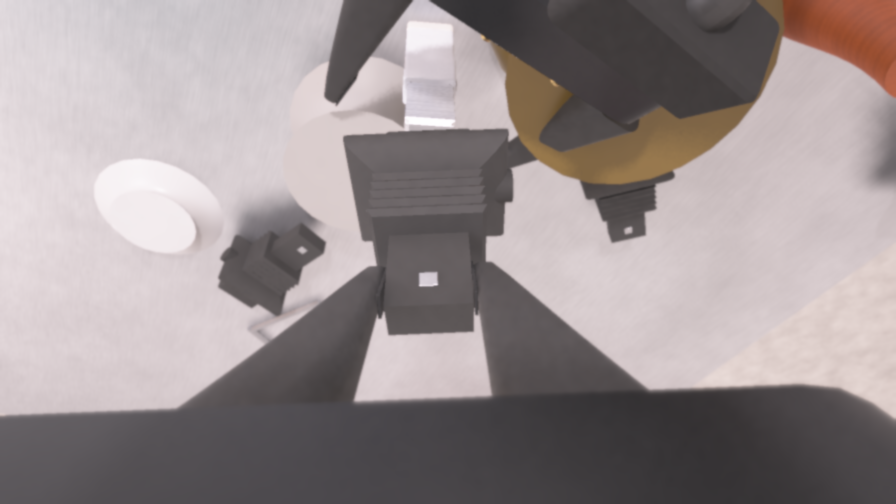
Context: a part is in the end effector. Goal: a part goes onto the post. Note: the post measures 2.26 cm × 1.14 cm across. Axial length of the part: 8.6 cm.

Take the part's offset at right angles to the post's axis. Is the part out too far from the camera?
No
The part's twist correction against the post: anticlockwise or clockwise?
The twist correction is clockwise.
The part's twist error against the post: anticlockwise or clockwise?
The twist error is anticlockwise.
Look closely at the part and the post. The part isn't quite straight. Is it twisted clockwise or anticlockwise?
anticlockwise
